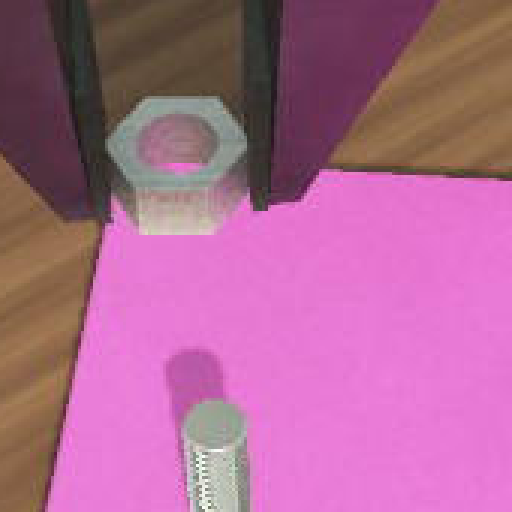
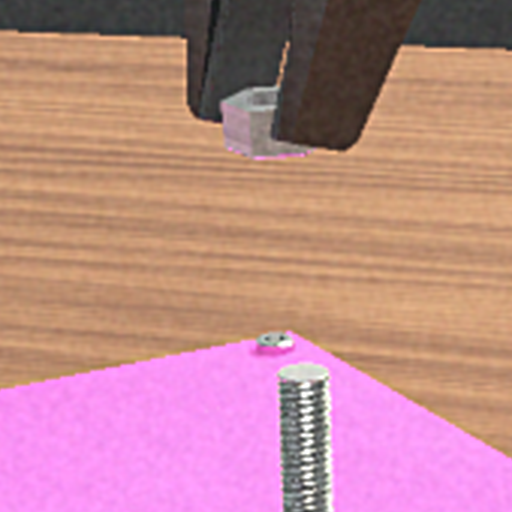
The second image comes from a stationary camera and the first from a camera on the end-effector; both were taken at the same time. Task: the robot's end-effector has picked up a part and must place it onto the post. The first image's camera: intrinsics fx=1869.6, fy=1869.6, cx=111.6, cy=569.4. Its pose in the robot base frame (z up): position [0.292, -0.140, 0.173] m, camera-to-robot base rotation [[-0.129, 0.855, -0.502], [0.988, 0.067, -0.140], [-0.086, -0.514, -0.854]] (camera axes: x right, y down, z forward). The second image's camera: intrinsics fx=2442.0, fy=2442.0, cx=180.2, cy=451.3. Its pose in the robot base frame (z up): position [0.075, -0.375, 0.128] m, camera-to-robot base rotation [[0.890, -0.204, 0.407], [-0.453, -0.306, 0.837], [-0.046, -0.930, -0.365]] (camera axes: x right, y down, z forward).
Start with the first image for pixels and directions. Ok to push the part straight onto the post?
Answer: No. Move the part 1.4 mm right and 3.6 mm towards the camera. Then guide it straight on.

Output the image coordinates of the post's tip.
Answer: (214, 423)

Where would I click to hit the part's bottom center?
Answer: (180, 191)

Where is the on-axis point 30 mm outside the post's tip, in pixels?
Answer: (198, 189)

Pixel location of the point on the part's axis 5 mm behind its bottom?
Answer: (176, 144)

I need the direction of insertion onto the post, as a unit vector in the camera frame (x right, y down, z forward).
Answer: [0.09, 0.51, 0.85]

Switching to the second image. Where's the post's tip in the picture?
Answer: (303, 371)

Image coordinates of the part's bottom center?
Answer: (278, 146)

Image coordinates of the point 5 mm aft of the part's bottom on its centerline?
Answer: (275, 99)

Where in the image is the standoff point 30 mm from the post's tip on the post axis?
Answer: (295, 101)

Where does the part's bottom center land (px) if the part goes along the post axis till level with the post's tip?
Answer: (285, 382)

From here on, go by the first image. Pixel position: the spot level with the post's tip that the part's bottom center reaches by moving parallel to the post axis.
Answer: (196, 392)
